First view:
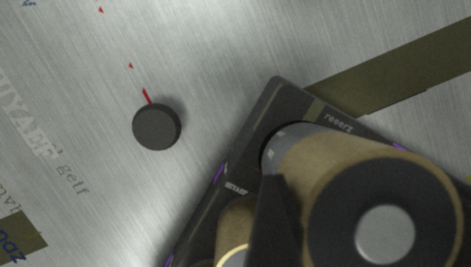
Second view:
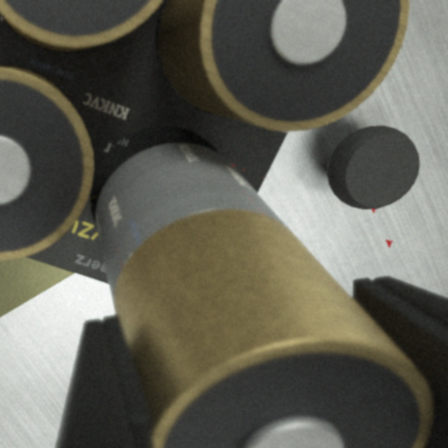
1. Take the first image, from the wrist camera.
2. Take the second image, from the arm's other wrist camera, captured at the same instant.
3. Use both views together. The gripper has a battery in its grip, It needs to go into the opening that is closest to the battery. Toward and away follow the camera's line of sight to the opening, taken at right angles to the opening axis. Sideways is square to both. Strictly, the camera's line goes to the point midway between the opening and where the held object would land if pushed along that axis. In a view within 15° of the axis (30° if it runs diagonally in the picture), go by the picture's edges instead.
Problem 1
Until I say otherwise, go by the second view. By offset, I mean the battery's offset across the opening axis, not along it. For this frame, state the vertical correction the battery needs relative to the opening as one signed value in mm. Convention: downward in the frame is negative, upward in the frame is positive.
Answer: +1.3 mm
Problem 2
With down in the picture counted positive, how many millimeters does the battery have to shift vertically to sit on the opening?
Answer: -1.3 mm
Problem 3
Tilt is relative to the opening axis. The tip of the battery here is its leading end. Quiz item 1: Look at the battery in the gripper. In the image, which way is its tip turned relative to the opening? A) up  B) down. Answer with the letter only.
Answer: A
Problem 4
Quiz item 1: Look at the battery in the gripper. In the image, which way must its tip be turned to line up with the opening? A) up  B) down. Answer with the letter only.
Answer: B
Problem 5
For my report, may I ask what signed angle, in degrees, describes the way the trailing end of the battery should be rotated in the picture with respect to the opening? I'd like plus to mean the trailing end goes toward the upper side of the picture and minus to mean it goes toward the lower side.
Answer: +10.7°
